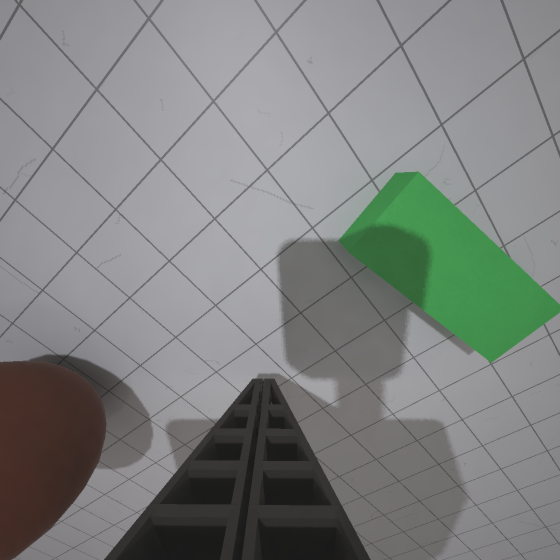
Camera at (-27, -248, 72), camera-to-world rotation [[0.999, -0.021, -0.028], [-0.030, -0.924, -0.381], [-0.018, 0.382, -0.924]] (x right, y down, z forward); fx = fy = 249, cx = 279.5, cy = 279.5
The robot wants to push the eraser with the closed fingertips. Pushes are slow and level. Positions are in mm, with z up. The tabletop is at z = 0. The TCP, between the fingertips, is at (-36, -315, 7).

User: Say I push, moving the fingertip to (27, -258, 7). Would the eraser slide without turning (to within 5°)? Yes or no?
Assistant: No

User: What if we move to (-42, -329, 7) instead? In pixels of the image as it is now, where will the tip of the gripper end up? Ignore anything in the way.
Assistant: (249, 415)

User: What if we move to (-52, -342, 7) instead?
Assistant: (228, 440)
